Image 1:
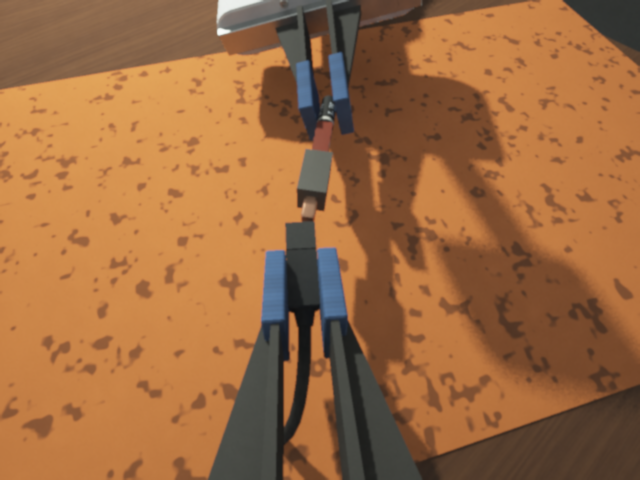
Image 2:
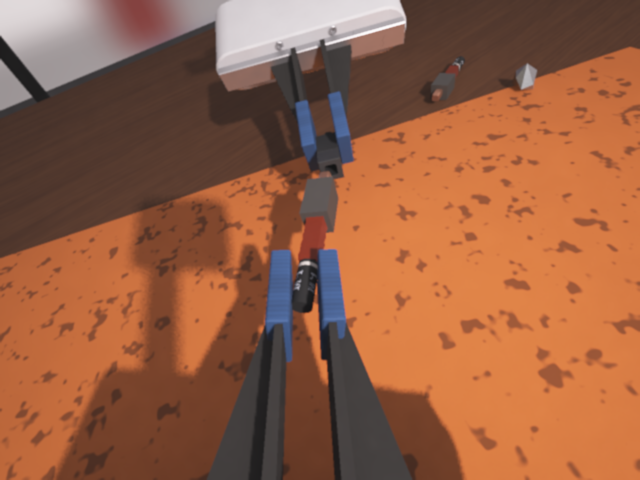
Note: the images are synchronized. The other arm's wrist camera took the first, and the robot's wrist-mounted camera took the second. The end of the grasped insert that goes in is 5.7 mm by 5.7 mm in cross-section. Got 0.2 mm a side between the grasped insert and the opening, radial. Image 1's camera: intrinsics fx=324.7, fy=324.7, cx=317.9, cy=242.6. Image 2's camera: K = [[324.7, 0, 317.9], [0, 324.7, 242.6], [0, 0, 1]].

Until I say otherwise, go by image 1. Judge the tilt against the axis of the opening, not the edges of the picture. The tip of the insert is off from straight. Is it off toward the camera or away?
toward

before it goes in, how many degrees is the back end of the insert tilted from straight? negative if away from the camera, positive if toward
-8°

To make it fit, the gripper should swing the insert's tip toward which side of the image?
Right

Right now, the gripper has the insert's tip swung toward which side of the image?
Left

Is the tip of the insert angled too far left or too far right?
Too far left

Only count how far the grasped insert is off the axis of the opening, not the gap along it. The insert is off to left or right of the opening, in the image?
Right

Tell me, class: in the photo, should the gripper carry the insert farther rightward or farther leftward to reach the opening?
It should carry it farther leftward.

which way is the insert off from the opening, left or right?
right
